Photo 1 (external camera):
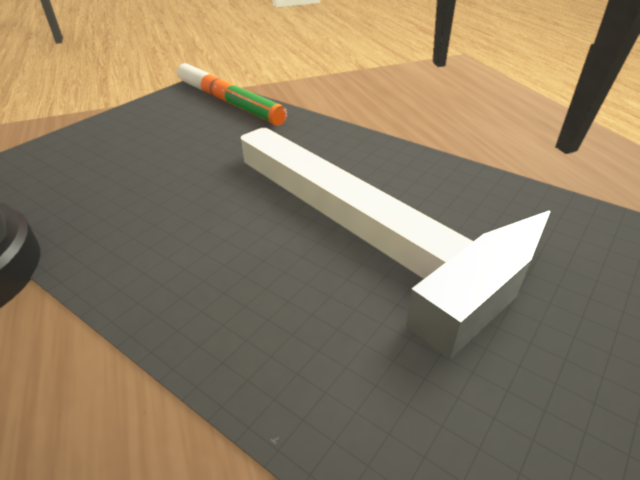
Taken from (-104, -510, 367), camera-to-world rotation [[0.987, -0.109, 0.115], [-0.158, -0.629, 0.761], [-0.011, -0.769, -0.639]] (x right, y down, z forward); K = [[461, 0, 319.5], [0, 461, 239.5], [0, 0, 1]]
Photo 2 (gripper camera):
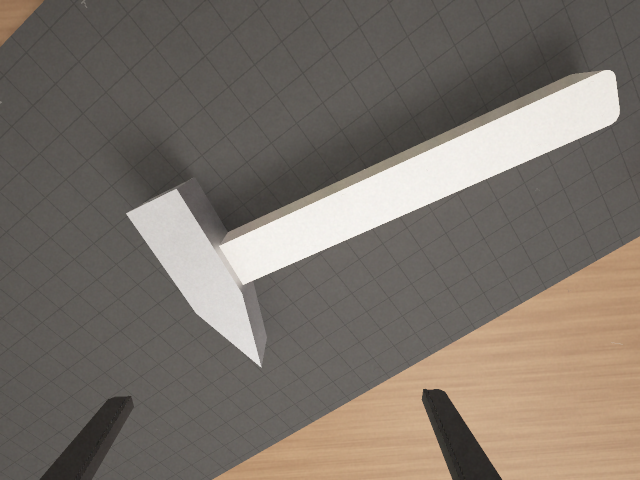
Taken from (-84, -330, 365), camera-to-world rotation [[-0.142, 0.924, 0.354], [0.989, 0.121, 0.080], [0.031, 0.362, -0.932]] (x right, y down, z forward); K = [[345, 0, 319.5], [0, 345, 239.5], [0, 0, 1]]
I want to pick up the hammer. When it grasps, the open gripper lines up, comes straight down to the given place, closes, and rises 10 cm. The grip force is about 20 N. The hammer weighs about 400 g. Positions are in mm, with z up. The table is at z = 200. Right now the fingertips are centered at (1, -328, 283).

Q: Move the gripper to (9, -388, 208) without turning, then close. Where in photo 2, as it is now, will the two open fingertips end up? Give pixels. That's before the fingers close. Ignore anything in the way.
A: (82, 282) and (260, 280)

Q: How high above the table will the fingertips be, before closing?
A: 8 mm

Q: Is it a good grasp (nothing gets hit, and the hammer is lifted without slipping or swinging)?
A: Yes

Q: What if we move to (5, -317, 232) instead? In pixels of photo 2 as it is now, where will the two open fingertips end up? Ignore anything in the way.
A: (214, 319) and (410, 316)

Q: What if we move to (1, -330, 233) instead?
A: (183, 310) and (384, 306)

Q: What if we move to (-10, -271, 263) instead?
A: (322, 348) and (564, 343)

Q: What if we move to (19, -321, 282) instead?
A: (162, 440) and (430, 433)

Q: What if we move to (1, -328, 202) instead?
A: (206, 277) and (375, 275)

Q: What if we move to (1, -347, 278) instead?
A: (79, 381) and (360, 375)
